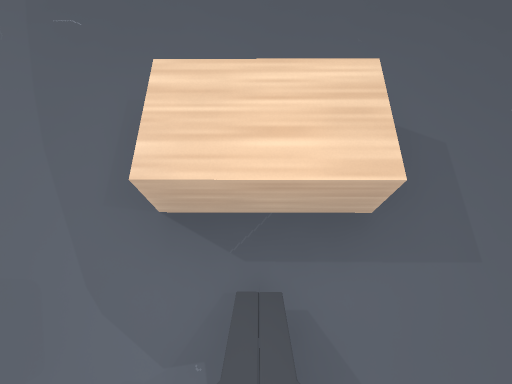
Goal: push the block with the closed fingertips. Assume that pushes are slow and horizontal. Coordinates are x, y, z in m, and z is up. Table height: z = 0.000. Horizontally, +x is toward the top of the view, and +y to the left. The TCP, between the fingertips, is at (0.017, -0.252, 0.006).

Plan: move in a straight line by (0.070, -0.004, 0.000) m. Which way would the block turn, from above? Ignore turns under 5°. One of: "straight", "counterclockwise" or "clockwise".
straight

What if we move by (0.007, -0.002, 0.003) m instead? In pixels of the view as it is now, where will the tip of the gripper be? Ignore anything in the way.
(263, 281)

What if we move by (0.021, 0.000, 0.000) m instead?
(258, 249)
